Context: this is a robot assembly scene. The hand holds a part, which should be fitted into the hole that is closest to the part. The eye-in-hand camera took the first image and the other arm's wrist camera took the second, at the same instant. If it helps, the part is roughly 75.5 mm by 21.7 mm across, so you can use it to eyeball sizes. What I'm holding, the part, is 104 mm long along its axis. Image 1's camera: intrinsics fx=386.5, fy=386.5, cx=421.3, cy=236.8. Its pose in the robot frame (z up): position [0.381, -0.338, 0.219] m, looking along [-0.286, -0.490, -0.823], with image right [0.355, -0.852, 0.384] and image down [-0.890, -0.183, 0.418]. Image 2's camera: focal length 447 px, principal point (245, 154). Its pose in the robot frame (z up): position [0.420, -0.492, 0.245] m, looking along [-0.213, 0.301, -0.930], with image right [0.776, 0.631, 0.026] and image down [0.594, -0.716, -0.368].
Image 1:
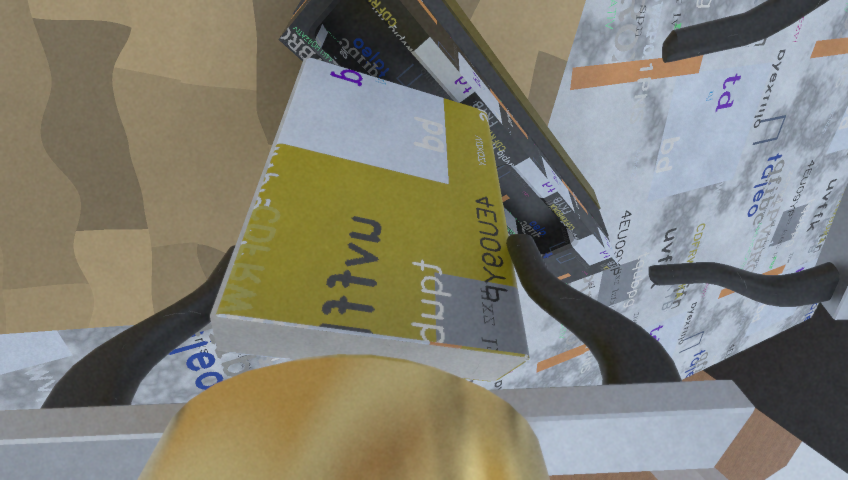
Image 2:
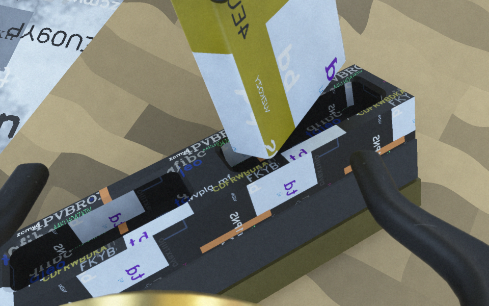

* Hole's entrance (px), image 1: (404, 92)
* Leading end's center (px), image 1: (395, 108)
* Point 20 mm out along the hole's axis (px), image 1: (400, 119)
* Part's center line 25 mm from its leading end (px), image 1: (392, 147)
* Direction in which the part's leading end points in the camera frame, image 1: [0.00, -0.79, 0.61]
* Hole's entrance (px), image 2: (300, 120)
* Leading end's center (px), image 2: (292, 102)
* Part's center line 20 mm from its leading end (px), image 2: (282, 65)
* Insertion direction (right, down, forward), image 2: [0.25, 0.75, 0.61]
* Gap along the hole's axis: 8.2 mm
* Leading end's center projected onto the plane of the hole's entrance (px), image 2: (296, 116)
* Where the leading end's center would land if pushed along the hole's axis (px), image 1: (397, 97)
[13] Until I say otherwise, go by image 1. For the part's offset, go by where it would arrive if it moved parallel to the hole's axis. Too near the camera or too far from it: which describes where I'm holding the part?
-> Too far from it.
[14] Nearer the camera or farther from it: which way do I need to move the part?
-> Nearer the camera.
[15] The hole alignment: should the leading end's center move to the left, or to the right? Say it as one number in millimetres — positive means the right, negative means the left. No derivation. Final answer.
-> 2.6
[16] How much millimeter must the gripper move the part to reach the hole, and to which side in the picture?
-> 2.6 mm to the right
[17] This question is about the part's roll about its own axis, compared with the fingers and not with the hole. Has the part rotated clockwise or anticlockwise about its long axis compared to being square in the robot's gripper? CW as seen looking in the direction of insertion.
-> Clockwise
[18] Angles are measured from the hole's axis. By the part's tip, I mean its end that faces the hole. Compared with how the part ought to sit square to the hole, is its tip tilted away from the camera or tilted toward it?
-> Toward it
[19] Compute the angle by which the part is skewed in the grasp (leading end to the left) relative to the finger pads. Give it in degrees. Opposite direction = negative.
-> -2
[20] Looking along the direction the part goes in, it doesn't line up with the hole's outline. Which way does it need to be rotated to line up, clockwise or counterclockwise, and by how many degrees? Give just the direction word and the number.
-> clockwise 30
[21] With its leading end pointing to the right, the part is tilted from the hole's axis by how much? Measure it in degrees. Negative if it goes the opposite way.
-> -2
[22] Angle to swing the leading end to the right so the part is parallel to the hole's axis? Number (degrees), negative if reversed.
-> 2
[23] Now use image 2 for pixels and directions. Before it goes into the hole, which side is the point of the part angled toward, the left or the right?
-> It's angled toward the right.
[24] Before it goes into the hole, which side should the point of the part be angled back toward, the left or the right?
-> It should be angled back toward the left.
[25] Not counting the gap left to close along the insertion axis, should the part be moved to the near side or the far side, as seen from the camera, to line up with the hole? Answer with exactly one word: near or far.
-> near
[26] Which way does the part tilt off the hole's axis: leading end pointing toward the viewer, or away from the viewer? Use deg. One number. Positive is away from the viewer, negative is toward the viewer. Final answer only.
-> 1
